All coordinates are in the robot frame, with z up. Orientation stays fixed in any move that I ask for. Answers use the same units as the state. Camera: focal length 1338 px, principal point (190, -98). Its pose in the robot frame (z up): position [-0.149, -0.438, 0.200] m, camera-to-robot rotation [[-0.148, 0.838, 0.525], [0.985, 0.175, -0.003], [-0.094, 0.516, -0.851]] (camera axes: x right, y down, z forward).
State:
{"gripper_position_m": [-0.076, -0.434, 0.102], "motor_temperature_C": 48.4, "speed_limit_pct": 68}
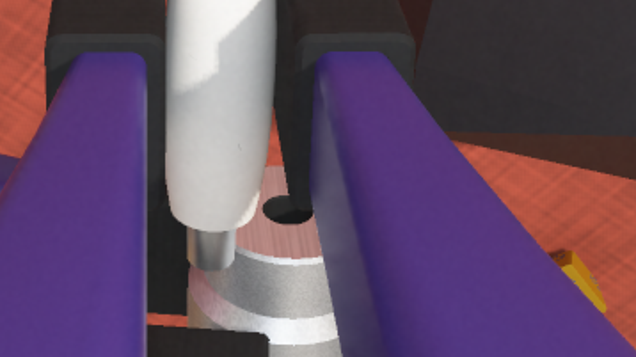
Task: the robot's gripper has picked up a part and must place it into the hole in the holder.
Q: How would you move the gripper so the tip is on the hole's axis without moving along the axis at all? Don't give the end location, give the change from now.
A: [0.000, 0.007, -0.009]
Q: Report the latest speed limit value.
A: 68%
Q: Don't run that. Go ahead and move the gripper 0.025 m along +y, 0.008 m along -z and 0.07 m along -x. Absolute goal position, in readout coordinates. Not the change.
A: [-0.146, -0.409, 0.094]
